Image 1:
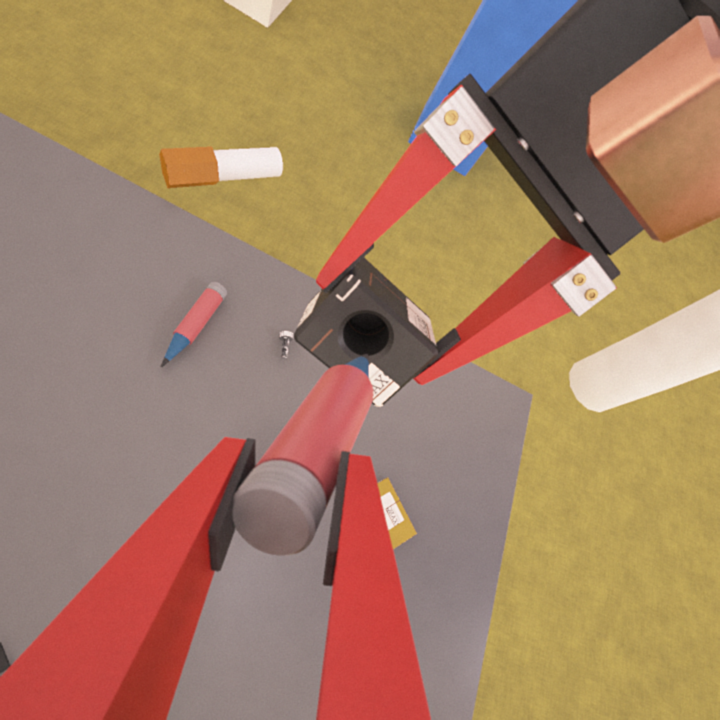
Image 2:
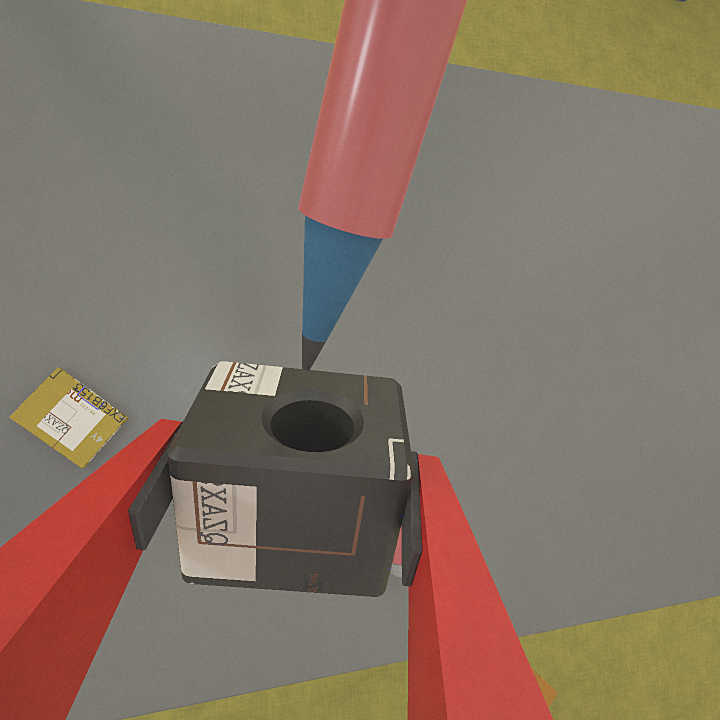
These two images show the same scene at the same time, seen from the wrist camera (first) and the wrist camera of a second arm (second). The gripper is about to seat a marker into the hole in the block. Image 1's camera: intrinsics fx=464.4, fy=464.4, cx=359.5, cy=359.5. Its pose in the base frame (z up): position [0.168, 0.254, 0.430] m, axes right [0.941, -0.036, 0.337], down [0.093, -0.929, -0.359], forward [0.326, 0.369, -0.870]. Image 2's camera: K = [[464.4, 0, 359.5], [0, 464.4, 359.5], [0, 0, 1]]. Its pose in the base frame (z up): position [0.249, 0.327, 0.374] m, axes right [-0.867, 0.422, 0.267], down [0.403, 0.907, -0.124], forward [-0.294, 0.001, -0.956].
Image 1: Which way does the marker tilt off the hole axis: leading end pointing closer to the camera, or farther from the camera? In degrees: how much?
farther, 3°
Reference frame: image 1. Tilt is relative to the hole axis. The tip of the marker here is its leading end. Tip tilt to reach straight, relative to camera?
3° toward the camera.
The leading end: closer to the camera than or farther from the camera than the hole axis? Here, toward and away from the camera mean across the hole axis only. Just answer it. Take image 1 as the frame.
farther
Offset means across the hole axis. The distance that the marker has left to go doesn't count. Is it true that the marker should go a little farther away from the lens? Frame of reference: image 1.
No
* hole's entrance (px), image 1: (365, 336)
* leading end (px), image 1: (366, 355)
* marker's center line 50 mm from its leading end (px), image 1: (332, 414)
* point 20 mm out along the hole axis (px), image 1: (363, 357)
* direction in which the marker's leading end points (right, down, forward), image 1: [0.21, -0.36, 0.91]
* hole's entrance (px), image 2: (313, 417)
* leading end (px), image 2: (306, 368)
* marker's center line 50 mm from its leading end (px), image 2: (371, 125)
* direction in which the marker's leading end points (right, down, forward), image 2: [-0.28, 0.86, 0.43]
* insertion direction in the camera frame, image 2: [-0.12, 0.86, 0.50]
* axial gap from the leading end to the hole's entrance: 11.9 mm
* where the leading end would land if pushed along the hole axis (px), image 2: (302, 411)
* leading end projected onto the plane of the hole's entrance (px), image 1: (367, 343)
